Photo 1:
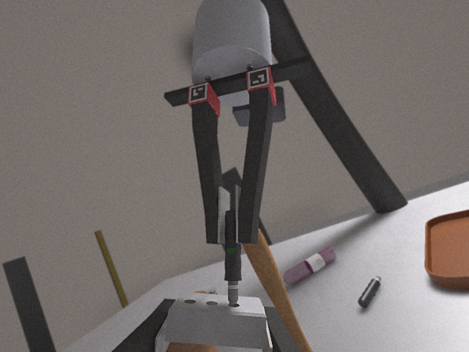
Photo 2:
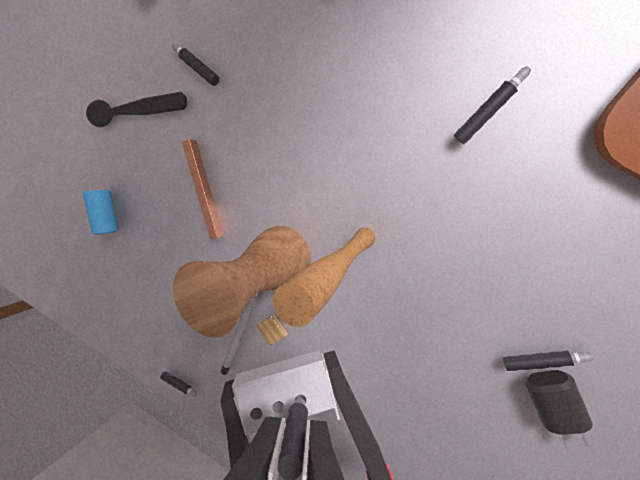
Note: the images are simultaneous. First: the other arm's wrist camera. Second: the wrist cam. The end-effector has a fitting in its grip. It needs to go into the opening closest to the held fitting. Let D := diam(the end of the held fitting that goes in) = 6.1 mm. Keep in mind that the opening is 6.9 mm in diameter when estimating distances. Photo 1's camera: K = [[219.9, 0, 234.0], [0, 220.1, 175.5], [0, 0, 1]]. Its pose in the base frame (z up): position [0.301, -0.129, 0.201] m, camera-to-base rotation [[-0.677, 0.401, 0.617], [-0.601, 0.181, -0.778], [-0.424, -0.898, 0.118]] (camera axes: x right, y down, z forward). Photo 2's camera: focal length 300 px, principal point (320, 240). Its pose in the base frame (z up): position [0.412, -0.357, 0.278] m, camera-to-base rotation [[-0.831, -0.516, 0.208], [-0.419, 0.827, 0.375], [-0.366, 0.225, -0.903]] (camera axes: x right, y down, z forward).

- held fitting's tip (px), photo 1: (233, 303)
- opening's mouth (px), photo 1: (233, 304)
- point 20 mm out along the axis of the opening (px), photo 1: (236, 268)
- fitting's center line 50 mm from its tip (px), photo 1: (232, 216)
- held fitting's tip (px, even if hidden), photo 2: (299, 401)
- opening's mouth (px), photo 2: (300, 400)
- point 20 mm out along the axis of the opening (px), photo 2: (301, 423)
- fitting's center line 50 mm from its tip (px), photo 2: (290, 462)
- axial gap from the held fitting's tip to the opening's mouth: 0.8 mm
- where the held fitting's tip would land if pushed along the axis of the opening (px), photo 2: (299, 400)
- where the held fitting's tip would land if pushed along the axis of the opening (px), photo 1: (232, 304)
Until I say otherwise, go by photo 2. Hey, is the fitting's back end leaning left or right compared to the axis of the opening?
left
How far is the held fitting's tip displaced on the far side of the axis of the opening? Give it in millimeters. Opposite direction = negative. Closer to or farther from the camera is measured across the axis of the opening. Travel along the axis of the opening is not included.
0.2
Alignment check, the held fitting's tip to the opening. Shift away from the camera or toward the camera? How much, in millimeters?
toward, 0.2 mm
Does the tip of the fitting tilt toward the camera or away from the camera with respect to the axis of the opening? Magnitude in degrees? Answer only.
away, 6 degrees
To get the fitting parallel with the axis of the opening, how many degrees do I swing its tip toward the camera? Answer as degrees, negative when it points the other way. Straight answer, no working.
6
